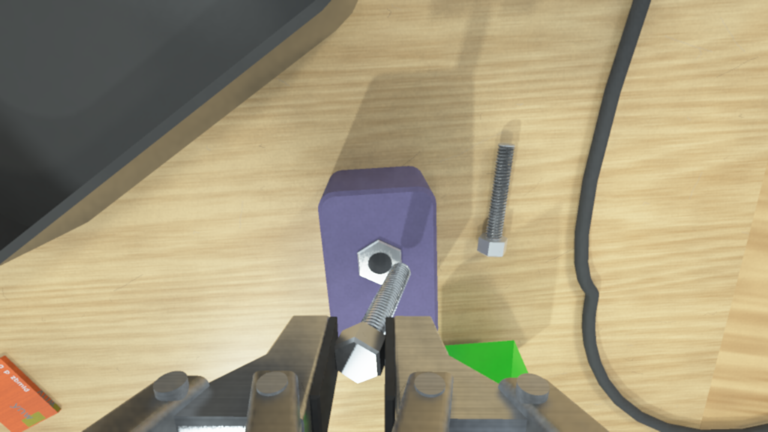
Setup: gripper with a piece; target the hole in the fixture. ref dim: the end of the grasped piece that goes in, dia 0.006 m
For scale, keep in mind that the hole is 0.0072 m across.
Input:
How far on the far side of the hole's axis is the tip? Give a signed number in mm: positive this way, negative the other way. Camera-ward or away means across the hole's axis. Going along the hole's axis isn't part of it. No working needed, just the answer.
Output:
0.6
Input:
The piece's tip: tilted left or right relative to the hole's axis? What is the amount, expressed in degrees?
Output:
16° right
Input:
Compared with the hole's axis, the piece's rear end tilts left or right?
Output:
left
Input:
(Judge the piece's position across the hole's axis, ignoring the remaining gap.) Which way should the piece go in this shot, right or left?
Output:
It should go left.
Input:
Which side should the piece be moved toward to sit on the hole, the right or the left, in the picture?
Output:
left
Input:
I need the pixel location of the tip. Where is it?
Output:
[400, 271]
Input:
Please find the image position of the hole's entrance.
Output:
[379, 263]
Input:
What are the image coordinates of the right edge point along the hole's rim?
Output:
[392, 262]
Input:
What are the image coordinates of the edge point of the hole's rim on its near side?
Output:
[378, 252]
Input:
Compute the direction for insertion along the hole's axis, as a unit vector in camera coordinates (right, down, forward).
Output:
[-0.03, -0.32, 0.95]
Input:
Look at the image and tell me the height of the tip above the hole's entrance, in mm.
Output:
5.4
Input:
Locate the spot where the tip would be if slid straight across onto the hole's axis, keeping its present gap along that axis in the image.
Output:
[380, 271]
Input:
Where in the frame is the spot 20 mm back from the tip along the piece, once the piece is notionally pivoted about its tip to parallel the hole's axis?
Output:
[406, 309]
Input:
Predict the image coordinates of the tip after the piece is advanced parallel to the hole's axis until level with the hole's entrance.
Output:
[399, 263]
